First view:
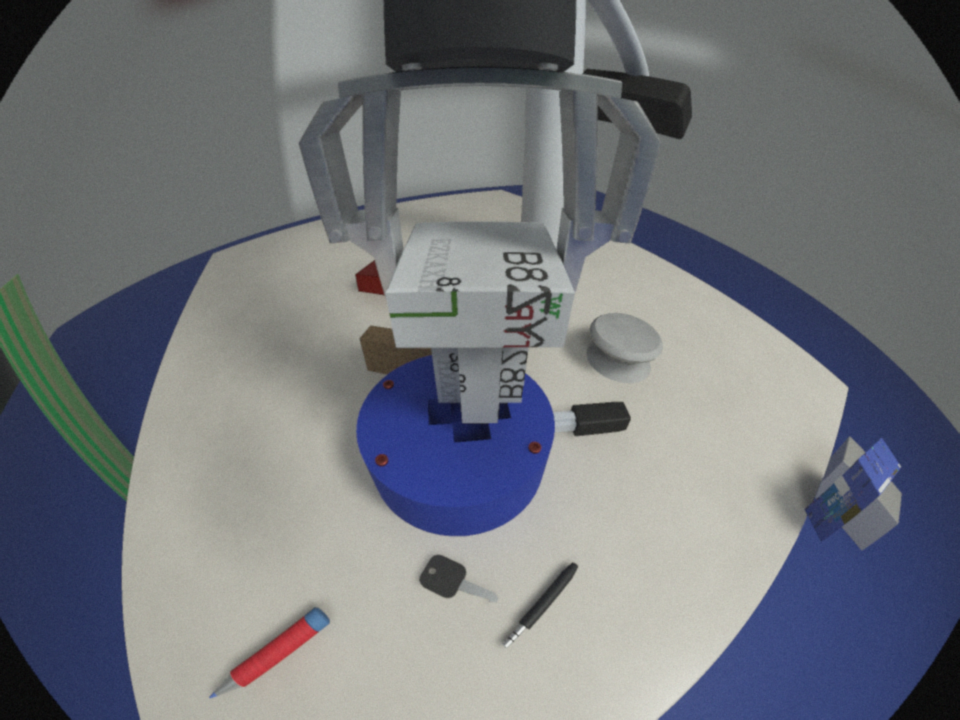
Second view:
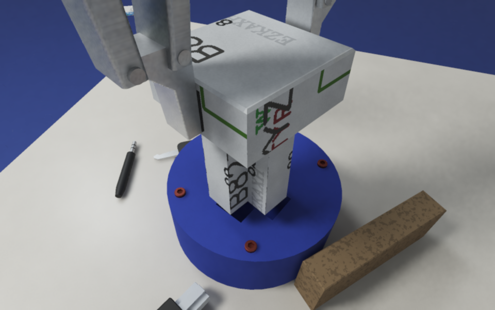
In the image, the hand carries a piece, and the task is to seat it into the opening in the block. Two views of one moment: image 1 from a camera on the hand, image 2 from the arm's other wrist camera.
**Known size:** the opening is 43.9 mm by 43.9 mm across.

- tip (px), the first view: [479, 390]
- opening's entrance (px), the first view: [468, 408]
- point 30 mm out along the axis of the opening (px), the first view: [467, 367]
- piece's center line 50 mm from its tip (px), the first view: [479, 311]
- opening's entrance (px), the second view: [252, 189]
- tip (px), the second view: [248, 184]
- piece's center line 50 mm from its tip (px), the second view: [248, 110]
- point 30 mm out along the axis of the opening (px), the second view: [254, 155]
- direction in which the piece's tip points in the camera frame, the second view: [0.00, 0.72, 0.69]
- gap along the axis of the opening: 12.4 mm
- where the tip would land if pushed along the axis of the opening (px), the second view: [247, 196]
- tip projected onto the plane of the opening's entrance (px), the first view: [479, 406]
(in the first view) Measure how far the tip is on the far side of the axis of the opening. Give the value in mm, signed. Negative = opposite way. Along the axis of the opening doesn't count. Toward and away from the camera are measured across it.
1.9
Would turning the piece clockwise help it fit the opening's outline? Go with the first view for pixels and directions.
No.
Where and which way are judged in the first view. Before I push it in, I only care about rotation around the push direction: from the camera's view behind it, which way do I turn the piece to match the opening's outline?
Counterclockwise
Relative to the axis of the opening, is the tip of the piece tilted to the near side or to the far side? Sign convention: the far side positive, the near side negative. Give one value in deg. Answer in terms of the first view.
4
